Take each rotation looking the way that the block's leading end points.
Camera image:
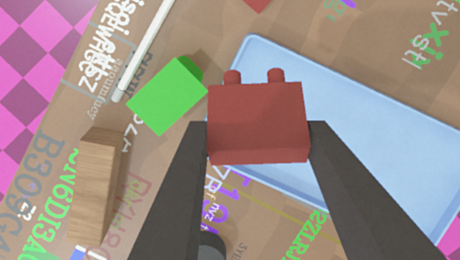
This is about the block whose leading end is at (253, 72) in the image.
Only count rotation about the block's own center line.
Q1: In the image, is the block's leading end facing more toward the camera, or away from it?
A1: Away
